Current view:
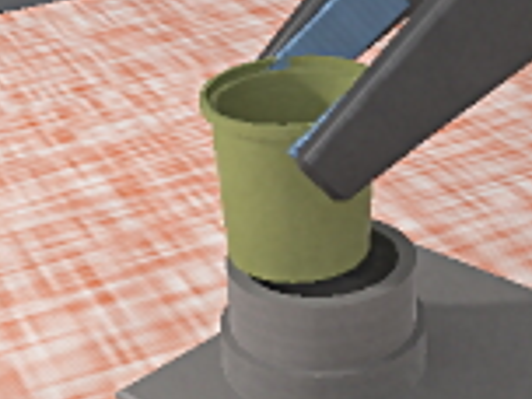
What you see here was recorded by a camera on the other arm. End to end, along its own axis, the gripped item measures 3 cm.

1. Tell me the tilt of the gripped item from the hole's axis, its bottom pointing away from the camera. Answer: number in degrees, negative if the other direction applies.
0
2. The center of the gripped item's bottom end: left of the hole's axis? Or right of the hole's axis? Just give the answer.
left
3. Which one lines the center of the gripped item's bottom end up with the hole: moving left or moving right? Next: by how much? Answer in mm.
right, 3.9 mm
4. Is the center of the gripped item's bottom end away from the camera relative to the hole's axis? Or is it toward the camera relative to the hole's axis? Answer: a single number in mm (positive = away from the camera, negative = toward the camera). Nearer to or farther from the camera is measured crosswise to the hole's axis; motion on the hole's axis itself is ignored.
+2.2
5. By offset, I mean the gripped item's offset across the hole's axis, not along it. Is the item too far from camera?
Yes
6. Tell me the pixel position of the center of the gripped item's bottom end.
(298, 246)
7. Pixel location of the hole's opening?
(320, 257)
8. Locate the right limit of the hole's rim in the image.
(398, 253)
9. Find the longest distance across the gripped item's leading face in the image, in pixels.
140 px
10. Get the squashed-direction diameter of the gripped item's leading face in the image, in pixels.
68 px
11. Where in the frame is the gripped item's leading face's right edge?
(369, 243)
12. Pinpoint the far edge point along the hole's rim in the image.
(318, 220)
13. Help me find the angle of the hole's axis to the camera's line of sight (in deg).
61 degrees
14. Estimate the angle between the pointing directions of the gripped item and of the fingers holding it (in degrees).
50 degrees
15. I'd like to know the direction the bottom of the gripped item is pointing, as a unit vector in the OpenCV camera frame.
[0.08, 0.82, 0.57]
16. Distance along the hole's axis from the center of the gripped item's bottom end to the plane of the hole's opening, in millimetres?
1.1 mm
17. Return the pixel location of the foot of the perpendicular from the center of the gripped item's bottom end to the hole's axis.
(320, 251)
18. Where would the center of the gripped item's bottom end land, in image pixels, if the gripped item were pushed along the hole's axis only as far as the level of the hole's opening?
(298, 252)
